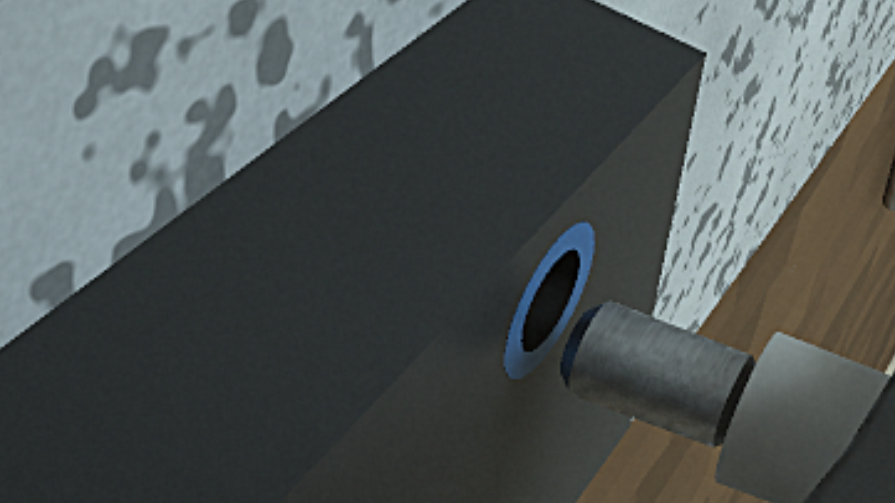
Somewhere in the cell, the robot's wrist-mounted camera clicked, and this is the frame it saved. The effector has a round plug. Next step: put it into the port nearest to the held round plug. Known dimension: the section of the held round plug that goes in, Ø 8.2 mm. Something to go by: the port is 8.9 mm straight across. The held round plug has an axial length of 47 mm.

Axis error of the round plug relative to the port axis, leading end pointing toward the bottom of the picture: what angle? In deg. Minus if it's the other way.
2

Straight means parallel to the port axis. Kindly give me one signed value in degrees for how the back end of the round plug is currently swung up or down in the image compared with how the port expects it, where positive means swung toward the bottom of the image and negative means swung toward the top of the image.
-2°

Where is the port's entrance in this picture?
[550, 300]

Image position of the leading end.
[576, 342]

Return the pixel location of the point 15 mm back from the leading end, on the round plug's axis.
[759, 411]

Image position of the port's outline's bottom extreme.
[525, 351]

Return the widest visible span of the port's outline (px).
113

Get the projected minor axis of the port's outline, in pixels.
34

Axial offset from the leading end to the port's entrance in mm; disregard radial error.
2.9 mm

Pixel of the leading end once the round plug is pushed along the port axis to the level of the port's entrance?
[541, 327]
